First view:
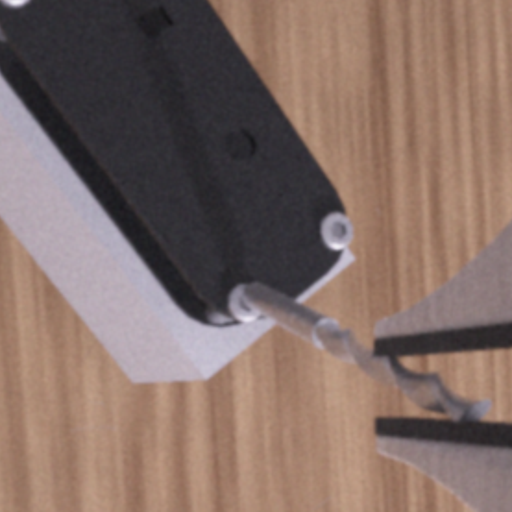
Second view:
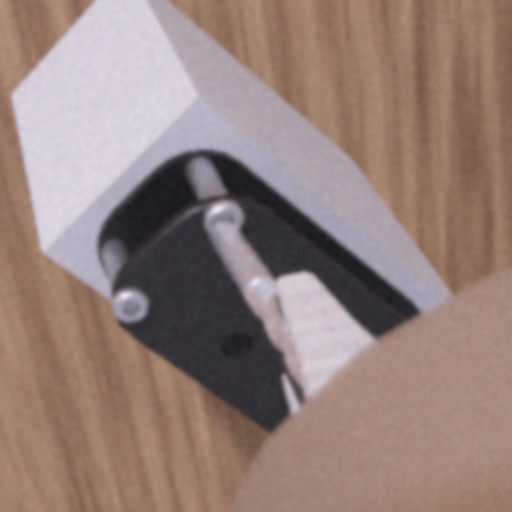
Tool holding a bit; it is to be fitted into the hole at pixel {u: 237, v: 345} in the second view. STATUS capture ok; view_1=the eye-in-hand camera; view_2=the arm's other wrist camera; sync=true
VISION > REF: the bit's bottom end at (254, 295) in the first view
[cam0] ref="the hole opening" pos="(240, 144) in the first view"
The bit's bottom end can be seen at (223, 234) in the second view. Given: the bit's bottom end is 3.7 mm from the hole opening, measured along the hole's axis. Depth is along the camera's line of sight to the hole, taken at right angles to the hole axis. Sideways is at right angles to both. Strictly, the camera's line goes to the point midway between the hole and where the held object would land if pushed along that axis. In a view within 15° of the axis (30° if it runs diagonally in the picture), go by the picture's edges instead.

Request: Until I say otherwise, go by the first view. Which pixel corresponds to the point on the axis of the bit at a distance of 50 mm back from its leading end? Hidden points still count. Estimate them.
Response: (385, 365)
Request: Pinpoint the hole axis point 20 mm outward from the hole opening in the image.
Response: (278, 112)
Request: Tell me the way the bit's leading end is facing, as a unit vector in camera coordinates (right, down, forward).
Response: [-0.41, -0.30, 0.86]
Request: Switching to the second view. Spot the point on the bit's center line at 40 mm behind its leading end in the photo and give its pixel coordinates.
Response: (275, 313)
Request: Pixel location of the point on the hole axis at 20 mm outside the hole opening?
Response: (266, 414)
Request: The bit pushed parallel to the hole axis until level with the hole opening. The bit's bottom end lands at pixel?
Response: (218, 223)
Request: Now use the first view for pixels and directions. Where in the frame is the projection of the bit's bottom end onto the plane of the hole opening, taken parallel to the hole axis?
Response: (248, 297)
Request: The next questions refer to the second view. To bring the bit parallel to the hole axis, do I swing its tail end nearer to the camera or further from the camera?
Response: further
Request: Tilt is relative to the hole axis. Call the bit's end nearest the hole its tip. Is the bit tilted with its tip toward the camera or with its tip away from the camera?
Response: It's tilted 16° with its tip away from the camera.
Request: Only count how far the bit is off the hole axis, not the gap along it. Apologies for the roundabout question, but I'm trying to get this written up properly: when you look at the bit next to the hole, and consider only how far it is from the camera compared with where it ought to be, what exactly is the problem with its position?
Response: It's too close to the camera
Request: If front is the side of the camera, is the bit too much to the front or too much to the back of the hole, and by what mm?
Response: Too much to the front, 26.8 mm.
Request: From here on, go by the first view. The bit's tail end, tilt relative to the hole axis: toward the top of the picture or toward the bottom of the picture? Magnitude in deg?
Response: down, 15°
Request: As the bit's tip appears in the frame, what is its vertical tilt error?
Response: Tip tilted up
